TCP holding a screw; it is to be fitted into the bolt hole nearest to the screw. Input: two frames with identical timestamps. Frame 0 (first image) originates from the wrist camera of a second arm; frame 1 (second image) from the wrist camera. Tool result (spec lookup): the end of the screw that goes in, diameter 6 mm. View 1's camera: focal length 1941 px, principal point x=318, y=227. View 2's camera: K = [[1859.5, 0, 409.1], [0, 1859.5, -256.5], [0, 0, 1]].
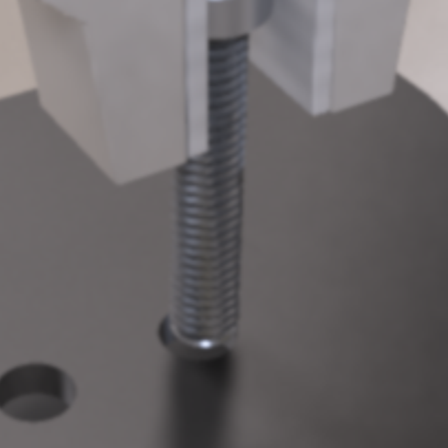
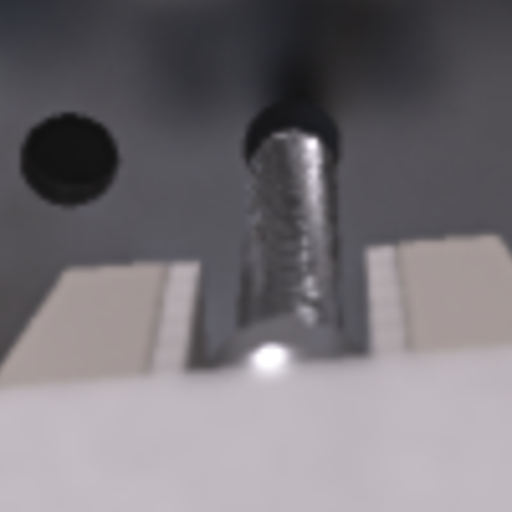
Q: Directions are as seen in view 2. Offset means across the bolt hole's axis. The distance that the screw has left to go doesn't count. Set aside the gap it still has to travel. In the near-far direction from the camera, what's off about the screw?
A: It's too far from the camera.
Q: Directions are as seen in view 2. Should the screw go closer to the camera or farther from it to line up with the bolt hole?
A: Closer
